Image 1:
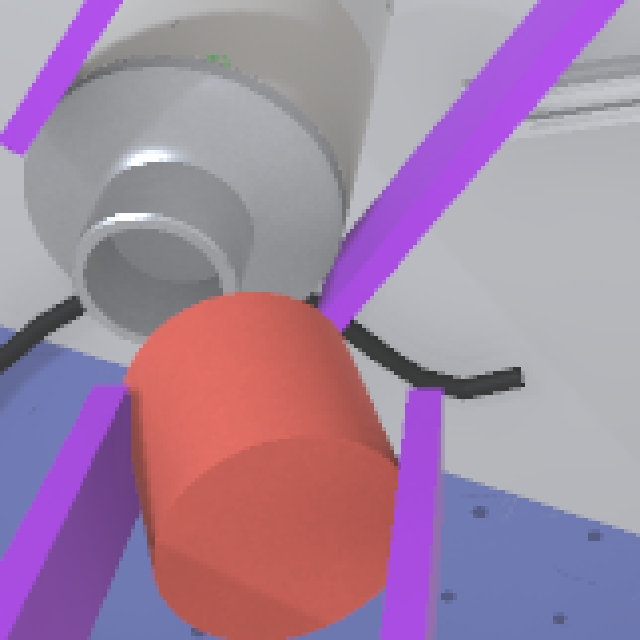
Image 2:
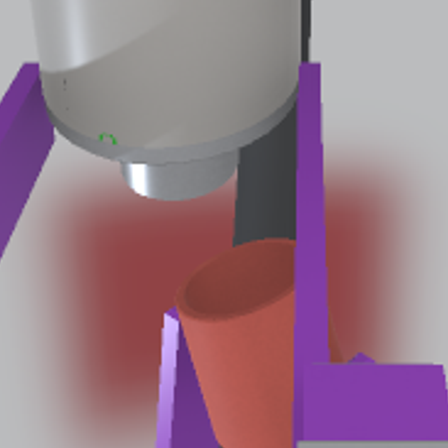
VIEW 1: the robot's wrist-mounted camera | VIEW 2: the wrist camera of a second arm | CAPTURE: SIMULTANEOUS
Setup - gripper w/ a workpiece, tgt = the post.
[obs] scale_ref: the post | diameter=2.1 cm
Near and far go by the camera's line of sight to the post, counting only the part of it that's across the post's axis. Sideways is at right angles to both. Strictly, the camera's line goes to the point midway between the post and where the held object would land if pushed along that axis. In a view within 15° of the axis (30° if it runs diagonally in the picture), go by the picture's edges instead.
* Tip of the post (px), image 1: [153, 284]
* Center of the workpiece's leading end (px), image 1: [239, 388]
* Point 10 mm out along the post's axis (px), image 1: [132, 335]
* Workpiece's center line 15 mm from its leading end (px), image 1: [265, 471]
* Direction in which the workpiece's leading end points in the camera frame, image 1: [-0.31, -0.47, 0.82]
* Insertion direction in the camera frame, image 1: [0.06, -0.56, 0.83]
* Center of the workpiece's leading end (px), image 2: [244, 276]
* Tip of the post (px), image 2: [180, 162]
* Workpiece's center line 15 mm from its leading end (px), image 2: [266, 351]
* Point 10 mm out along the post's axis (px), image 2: [183, 206]
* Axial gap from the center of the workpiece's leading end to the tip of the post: 19 mm
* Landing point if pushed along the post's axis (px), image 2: [241, 194]
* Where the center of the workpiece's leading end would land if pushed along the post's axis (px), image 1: [267, 287]
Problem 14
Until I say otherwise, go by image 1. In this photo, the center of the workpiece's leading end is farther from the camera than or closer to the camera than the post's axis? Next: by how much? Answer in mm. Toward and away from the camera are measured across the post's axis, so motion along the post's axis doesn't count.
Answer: 5 mm closer
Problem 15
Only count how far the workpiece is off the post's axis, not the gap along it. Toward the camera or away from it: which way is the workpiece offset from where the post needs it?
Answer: Toward
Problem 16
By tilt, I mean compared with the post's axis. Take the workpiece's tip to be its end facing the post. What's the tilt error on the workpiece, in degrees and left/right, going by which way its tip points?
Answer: 18.5° left
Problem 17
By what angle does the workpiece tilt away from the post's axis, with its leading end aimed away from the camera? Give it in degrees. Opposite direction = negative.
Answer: 11.6
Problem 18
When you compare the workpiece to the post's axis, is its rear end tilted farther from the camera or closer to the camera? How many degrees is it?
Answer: 11.6° closer
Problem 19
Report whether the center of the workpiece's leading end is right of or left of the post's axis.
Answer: Right
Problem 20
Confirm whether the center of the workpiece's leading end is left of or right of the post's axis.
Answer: Right
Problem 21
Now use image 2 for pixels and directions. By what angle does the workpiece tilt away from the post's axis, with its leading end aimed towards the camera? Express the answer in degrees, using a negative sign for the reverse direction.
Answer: -18.0
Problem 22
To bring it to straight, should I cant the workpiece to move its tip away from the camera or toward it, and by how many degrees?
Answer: Tip toward the camera, 18.0°
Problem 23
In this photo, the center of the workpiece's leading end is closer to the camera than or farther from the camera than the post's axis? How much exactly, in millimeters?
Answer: 10 mm closer
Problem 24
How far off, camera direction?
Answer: 10 mm too close to the camera.
